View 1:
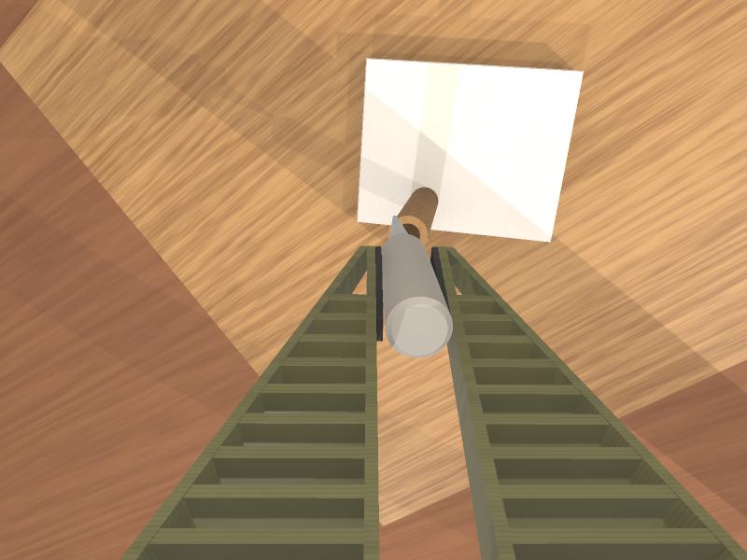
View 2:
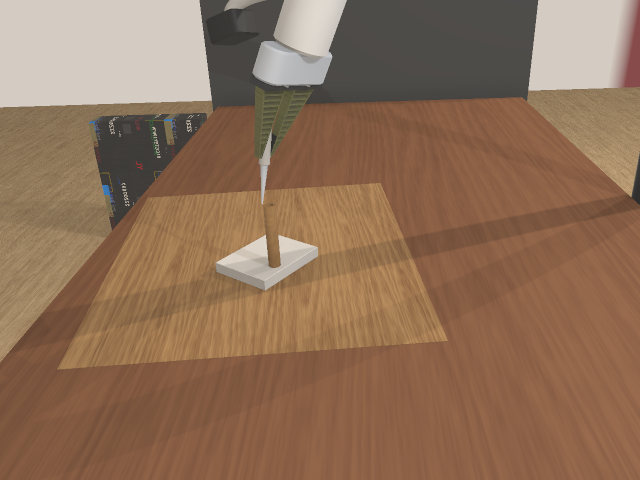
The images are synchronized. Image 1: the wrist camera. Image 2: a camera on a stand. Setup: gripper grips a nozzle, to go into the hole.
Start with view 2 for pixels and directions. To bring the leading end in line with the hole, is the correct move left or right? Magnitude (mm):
right, 7.3 mm
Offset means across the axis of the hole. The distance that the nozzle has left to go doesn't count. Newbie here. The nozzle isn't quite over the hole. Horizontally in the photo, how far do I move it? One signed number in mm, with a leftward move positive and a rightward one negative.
-7.3 mm
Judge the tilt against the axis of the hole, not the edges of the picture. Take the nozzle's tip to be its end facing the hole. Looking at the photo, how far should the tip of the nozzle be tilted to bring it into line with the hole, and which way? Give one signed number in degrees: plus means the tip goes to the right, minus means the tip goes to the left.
8°
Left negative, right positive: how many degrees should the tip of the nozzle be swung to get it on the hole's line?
8°
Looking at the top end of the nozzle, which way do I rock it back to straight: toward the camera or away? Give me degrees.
Toward the camera, 7°
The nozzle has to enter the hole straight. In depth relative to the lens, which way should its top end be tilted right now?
Toward the lens
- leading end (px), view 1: [394, 217]
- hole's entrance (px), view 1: [407, 235]
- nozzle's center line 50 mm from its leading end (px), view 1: [405, 268]
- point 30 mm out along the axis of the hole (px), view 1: [396, 260]
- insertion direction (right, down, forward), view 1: [0.17, -0.31, 0.94]
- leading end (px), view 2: [262, 203]
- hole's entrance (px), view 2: [269, 204]
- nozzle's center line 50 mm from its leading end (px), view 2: [264, 155]
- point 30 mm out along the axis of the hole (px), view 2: [267, 177]
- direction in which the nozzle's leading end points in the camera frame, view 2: [-0.08, 0.94, 0.32]
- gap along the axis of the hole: 1.8 mm
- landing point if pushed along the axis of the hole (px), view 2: [262, 205]
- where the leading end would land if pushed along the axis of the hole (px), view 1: [395, 216]
